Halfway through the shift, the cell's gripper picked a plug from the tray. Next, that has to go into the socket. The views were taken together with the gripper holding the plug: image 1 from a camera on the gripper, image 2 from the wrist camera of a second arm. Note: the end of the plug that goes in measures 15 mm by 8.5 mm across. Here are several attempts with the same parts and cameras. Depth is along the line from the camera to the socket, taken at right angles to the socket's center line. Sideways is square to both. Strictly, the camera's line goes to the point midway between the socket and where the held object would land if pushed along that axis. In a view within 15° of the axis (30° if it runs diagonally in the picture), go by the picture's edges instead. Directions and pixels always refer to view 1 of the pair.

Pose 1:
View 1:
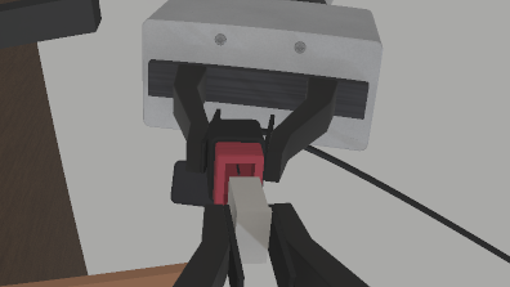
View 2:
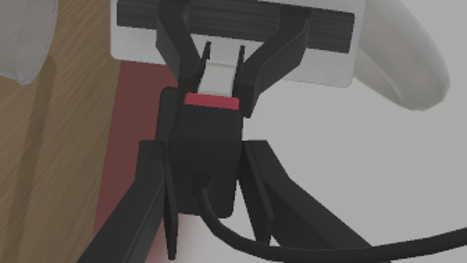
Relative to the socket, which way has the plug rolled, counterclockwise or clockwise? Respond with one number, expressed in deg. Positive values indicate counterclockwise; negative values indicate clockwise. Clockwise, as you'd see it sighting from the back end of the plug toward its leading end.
0
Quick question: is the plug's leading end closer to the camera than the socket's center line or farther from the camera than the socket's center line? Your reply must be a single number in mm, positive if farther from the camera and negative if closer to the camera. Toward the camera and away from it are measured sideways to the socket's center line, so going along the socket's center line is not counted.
-2
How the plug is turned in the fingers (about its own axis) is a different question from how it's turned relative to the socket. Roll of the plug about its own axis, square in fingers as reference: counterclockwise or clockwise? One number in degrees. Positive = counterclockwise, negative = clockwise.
0
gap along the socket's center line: 11 mm

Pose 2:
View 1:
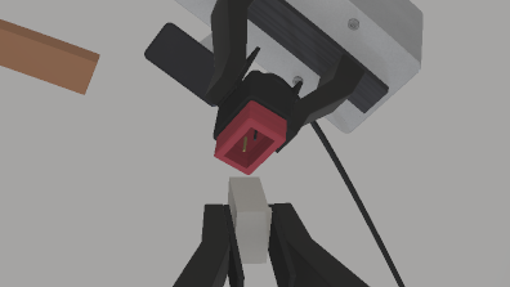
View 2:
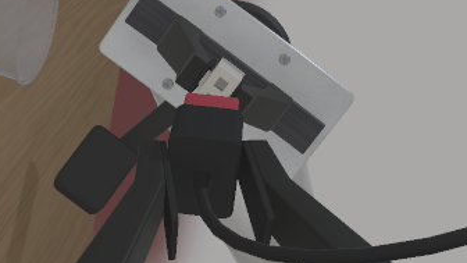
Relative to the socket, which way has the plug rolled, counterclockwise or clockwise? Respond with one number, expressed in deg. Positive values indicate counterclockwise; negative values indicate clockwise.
30
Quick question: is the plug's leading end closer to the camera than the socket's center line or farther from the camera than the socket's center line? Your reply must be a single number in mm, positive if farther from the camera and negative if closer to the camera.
0
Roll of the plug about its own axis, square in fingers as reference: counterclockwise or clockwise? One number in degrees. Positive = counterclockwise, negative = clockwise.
0
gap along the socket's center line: 21 mm

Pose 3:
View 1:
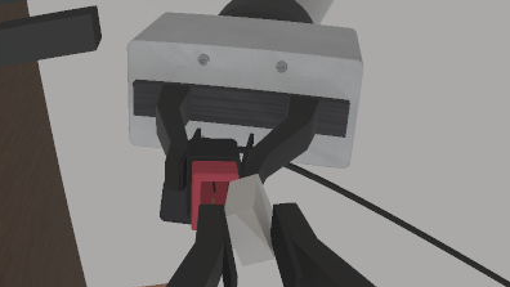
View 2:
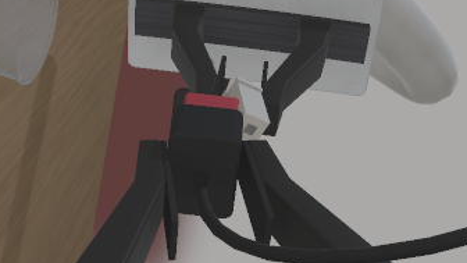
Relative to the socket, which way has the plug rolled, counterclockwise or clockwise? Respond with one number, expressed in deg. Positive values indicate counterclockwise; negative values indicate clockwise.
24
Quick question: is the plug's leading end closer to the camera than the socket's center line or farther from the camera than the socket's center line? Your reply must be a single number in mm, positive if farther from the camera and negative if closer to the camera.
-7
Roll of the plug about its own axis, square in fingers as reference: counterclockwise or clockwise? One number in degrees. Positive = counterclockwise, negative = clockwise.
25
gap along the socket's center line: 12 mm

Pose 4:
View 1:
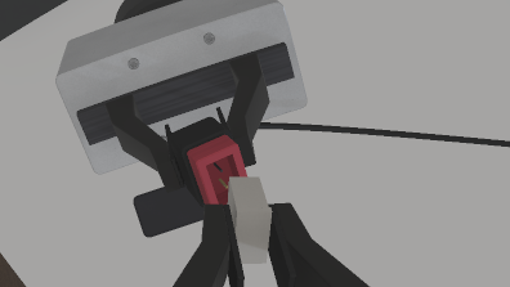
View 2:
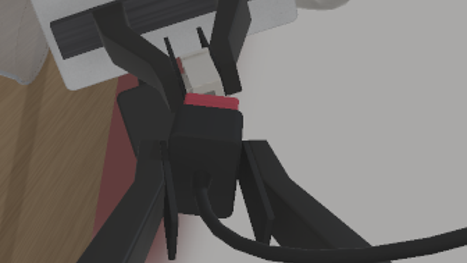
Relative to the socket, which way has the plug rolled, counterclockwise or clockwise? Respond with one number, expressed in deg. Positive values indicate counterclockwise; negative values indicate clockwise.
-18
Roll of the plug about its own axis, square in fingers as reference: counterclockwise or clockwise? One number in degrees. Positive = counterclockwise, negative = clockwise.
0
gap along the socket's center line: 13 mm

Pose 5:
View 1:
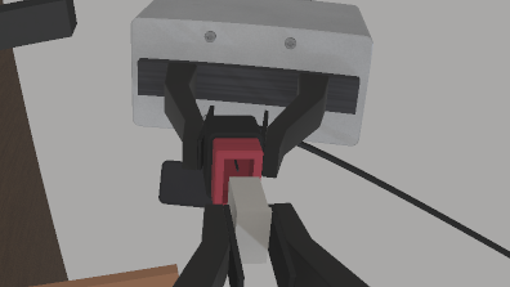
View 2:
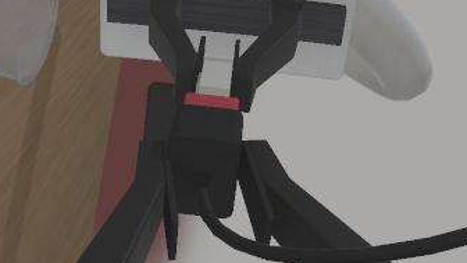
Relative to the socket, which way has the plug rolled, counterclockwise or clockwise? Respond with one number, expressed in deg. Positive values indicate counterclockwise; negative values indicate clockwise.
0
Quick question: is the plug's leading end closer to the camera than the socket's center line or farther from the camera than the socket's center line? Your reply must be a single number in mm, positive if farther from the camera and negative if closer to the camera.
0
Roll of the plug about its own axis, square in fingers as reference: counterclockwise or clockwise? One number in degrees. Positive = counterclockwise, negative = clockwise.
0
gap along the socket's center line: 10 mm
